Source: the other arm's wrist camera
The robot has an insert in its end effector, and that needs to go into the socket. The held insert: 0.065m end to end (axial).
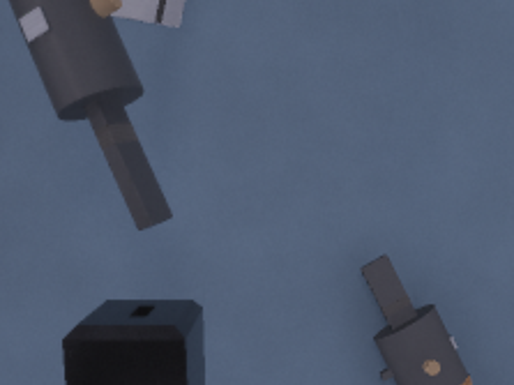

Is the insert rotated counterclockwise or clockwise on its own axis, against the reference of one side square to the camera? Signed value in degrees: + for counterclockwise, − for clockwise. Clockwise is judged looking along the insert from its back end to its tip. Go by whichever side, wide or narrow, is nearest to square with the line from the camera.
-25
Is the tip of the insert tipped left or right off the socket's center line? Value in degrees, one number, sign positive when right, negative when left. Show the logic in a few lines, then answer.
Tip at (156, 224)
30 mm back along its center line: (73, 38)
If it were straight, that would be at (153, 15)
The difference has a component of 80.5 px left
At about 6.89 px/mm, that's 80.5 / 6.89 = 11.7 mm
Its back end leans asin(11.7 / 30) = 23° that way, so its tip points right
Answer: 23
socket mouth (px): (141, 311)
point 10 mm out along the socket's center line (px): (139, 243)
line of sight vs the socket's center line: 79 degrees
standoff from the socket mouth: 12.8 mm
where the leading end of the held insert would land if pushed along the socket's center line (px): (159, 312)
